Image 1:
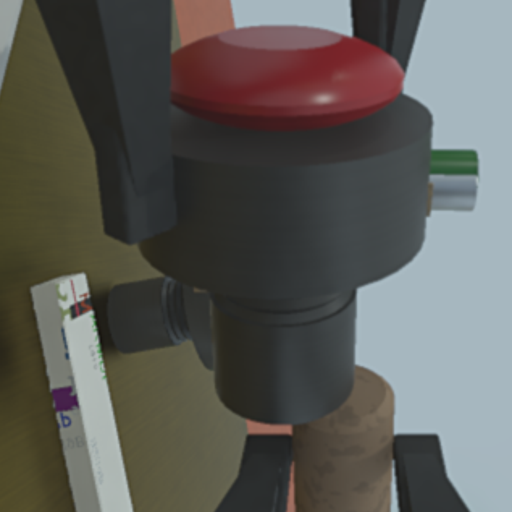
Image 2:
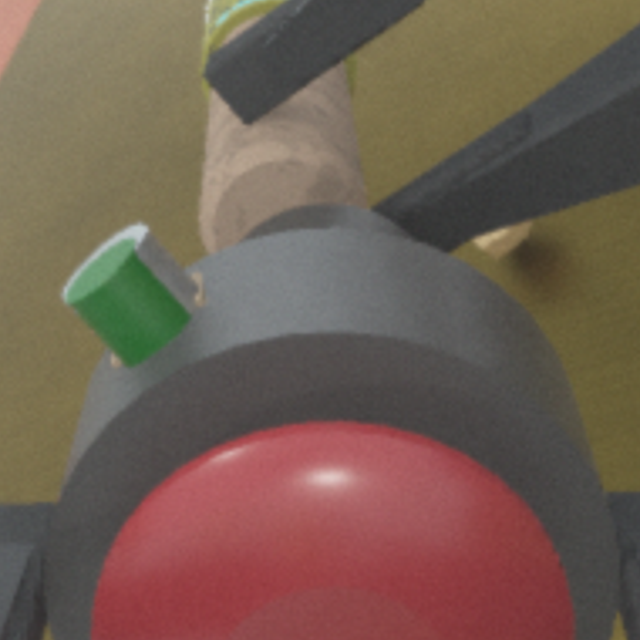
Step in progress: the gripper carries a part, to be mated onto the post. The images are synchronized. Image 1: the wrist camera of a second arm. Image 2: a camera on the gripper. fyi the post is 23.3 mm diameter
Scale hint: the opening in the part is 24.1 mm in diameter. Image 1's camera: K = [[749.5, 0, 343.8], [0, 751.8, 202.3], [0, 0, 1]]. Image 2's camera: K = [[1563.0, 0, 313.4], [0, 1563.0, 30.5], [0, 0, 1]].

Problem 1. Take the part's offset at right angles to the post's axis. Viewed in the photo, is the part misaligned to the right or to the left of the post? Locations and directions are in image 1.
Left

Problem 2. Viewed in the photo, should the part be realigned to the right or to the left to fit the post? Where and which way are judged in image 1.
Right

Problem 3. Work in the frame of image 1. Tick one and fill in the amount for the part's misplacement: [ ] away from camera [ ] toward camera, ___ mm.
Away from camera, 3 mm

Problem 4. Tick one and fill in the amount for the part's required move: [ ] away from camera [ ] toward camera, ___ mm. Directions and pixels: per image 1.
Toward camera, 3 mm
